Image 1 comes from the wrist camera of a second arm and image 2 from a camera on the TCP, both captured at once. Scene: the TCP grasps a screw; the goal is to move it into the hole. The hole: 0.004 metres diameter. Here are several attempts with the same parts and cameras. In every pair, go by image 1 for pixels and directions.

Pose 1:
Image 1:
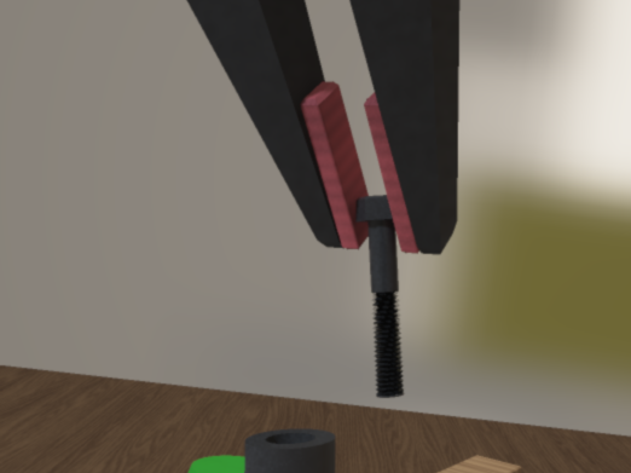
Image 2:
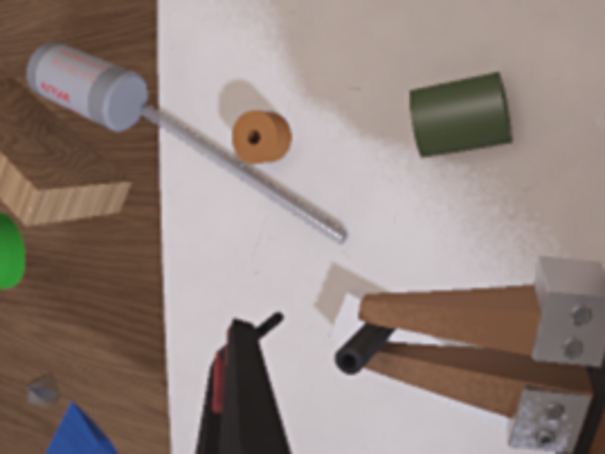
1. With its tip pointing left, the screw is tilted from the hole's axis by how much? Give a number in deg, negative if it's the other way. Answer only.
-3
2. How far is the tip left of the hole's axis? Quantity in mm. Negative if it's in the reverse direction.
-9.0
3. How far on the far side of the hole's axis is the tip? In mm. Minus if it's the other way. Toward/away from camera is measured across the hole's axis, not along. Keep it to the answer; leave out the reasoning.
16.9
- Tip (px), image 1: (390, 395)

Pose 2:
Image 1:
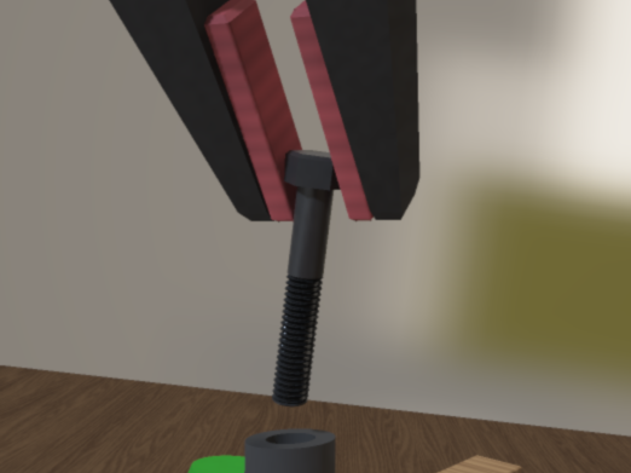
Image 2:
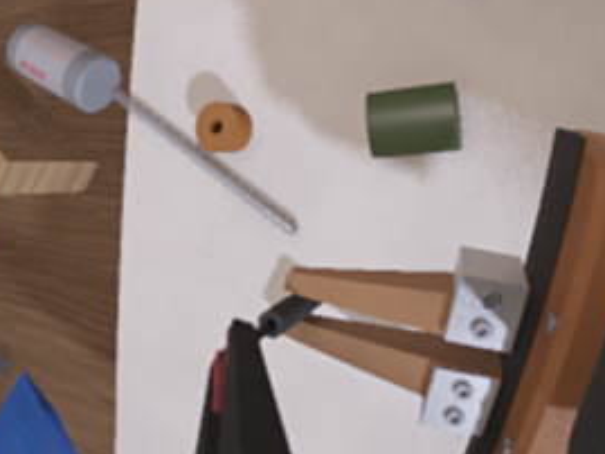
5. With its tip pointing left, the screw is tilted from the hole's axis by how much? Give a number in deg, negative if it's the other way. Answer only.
6
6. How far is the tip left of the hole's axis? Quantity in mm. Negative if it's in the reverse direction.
0.1
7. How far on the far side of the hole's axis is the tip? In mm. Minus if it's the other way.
0.0
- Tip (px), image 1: (289, 400)

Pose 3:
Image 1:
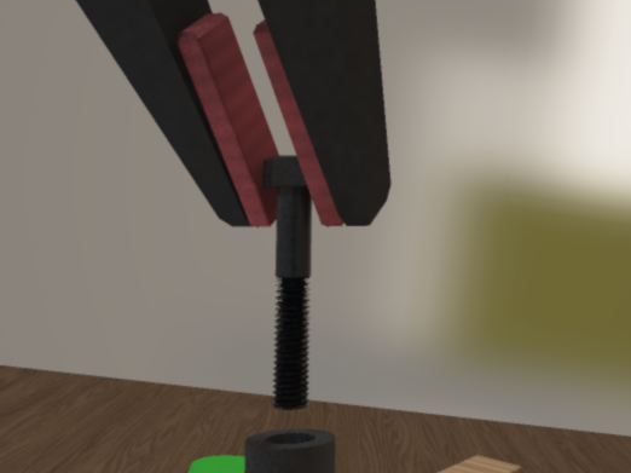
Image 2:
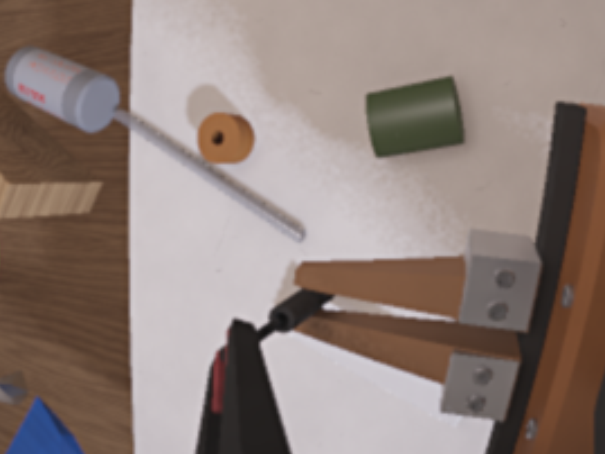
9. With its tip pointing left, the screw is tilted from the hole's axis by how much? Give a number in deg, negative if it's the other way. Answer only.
0
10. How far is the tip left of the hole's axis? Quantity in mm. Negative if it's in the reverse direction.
0.0
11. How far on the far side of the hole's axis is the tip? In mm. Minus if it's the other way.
-0.1
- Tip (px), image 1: (290, 406)

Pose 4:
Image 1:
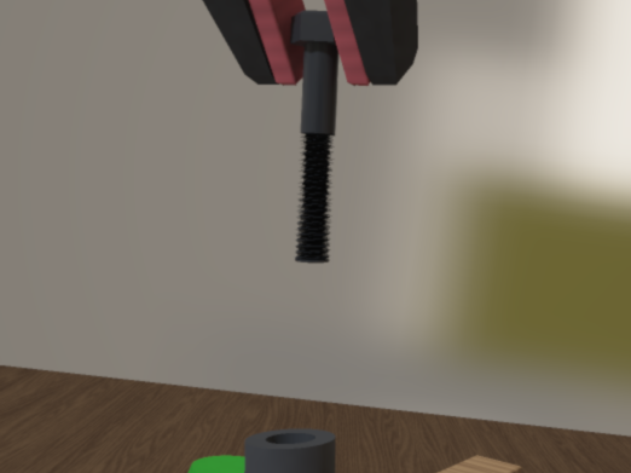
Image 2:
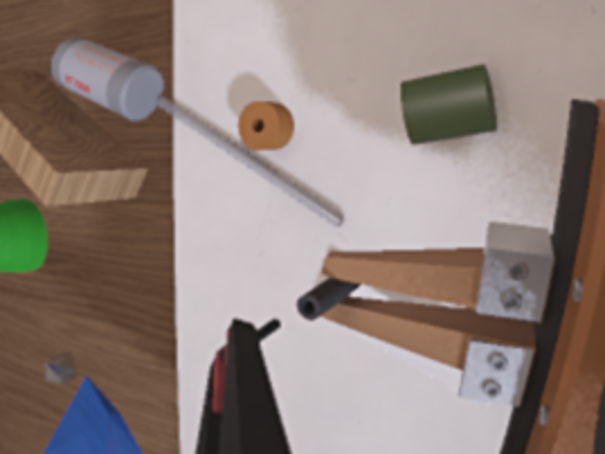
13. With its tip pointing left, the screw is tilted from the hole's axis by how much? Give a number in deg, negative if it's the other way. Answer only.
2
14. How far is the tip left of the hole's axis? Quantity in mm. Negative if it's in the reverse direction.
-1.6
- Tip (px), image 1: (312, 261)
